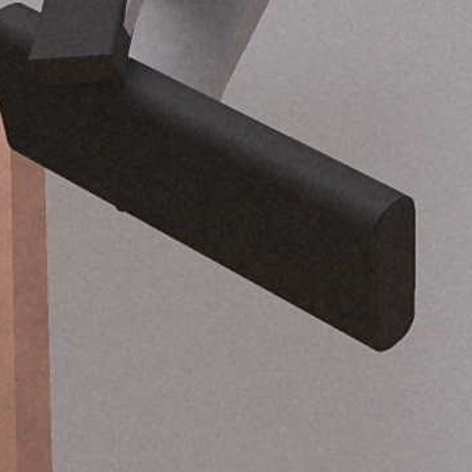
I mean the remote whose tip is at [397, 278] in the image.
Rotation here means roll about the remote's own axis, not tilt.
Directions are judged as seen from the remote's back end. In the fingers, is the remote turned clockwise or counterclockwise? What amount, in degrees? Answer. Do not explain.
Counterclockwise, 18 degrees

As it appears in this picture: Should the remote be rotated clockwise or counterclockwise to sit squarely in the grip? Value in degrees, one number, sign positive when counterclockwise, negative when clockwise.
+18
